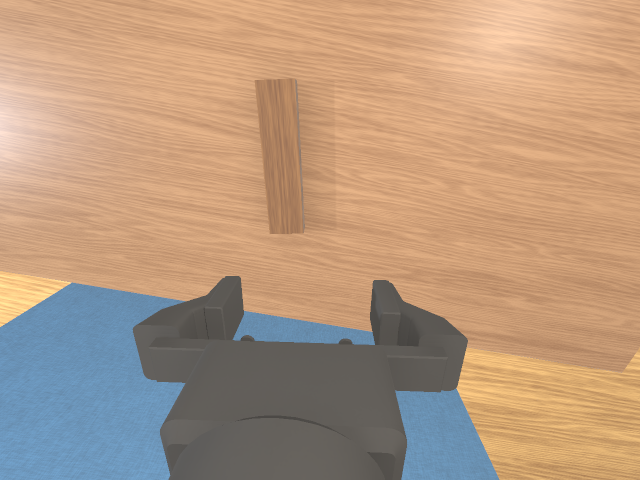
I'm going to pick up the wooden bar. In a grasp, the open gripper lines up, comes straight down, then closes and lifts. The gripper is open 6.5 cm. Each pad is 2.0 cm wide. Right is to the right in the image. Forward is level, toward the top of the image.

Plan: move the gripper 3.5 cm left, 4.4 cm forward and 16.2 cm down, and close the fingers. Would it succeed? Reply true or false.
true
